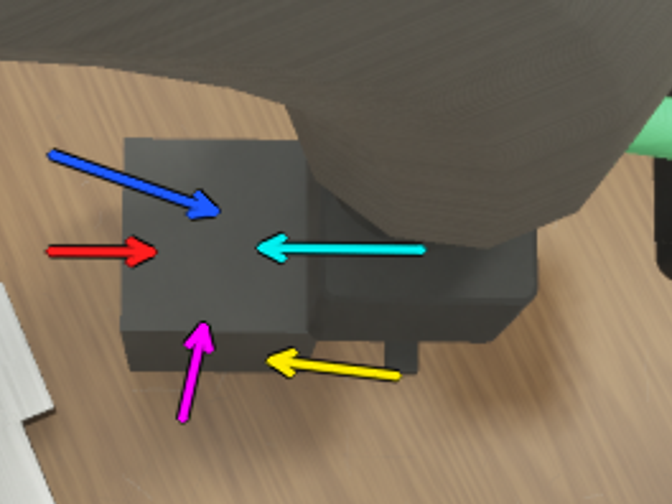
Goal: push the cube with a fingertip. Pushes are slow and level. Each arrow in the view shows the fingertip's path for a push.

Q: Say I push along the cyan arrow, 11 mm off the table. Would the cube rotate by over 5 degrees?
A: Yes
